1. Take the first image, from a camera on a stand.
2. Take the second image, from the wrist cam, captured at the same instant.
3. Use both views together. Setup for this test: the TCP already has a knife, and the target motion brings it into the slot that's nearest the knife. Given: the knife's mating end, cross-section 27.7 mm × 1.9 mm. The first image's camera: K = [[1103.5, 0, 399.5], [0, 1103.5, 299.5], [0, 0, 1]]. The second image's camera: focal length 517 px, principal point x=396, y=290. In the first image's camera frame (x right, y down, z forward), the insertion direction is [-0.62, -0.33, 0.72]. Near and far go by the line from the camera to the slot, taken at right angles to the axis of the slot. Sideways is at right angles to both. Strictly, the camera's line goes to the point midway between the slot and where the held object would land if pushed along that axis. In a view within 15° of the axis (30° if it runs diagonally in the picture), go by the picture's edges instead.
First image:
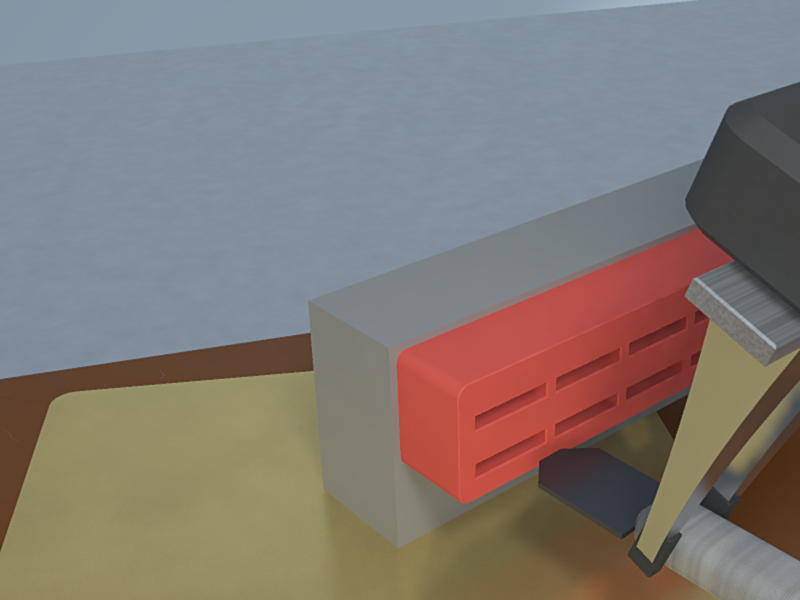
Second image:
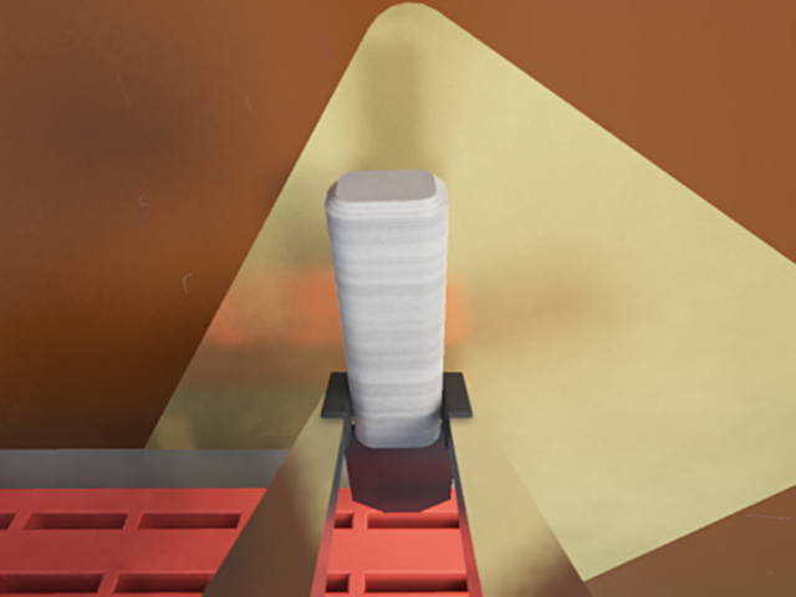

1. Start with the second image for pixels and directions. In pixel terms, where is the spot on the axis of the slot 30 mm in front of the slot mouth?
x=418, y=468

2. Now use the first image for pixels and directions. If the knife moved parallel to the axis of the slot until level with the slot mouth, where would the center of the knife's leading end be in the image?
x=522, y=439

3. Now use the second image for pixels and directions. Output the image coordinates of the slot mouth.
x=416, y=519

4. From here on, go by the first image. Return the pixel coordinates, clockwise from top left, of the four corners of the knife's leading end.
x=539, y=460, x=561, y=448, x=560, y=451, x=539, y=463

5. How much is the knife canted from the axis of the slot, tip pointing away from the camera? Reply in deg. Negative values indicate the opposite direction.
-2

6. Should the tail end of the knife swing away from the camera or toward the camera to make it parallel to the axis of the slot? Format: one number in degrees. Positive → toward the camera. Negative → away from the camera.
2

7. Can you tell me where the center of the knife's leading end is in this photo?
x=550, y=455

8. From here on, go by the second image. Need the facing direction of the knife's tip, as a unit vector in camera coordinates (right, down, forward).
[0.03, 0.77, 0.63]

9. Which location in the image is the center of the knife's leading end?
x=402, y=511

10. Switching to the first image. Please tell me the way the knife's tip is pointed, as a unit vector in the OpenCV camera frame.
[-0.64, -0.34, 0.69]

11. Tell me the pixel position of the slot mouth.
x=512, y=453

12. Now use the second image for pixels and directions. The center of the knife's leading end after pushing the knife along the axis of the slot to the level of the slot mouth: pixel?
x=402, y=531

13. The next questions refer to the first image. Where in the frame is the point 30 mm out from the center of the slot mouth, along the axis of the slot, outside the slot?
x=579, y=495

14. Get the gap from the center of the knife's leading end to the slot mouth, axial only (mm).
13 mm

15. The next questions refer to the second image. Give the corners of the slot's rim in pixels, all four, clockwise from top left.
x=367, y=511, x=465, y=511, x=466, y=527, x=366, y=527

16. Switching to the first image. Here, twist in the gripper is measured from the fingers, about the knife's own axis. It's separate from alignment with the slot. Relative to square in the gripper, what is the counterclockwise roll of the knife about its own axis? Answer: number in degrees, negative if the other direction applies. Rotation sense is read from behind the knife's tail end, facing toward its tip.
0

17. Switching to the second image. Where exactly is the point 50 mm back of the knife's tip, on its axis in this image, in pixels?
x=396, y=402

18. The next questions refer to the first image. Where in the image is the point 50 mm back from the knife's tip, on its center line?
x=677, y=531

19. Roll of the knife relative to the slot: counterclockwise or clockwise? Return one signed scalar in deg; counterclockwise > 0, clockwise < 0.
0
